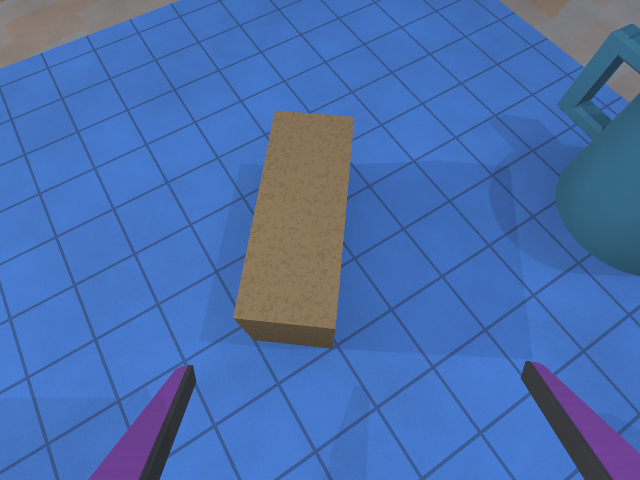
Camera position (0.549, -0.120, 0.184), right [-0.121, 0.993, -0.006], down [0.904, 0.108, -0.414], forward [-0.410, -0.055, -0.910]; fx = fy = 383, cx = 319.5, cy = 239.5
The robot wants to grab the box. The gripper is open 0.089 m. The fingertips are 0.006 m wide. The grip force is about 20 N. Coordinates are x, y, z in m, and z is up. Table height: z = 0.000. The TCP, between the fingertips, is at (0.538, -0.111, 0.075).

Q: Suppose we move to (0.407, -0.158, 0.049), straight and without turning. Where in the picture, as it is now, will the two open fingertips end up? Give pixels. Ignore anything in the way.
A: (185, 80) and (371, 78)

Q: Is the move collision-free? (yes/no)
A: yes

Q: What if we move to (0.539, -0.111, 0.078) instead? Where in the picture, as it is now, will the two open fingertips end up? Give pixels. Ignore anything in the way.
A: (190, 376) and (528, 372)

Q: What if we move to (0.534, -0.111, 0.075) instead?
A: (198, 359) and (521, 356)

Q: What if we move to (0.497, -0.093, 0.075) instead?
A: (284, 244) and (569, 241)
